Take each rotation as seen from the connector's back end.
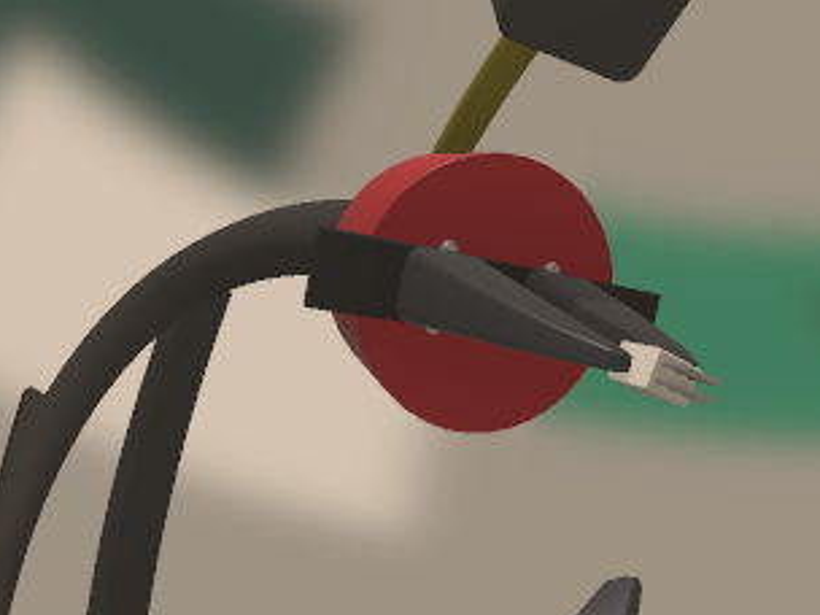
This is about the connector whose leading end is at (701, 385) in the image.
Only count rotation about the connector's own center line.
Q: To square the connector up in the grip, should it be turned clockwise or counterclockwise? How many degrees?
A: 16 deg clockwise

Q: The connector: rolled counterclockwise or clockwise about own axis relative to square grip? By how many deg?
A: 16 deg counterclockwise
